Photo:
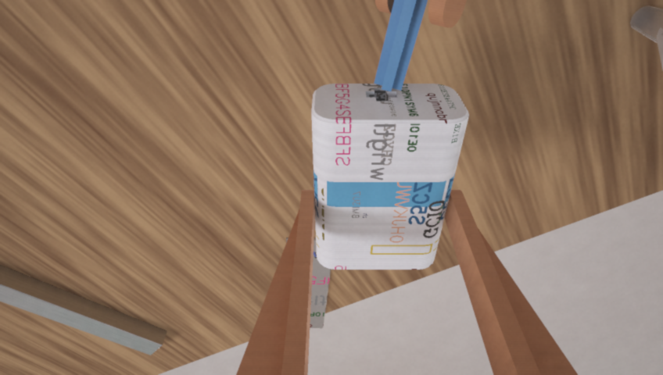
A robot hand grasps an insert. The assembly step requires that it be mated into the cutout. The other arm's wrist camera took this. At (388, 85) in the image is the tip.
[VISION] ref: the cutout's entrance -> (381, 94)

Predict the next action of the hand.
Swing the insert's rear end 9° left, pivoting on its tip. Turn it 15° counterclockwise, as seen from its rear end. Shift the insert 2 mm left and 2 mm to the near side. Then push it straight in.
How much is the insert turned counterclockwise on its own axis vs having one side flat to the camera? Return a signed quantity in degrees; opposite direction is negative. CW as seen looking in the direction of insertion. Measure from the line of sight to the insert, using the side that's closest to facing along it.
-2
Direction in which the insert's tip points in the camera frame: [-0.16, 0.77, 0.62]
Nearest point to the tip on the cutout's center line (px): (382, 87)
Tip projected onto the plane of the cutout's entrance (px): (387, 92)
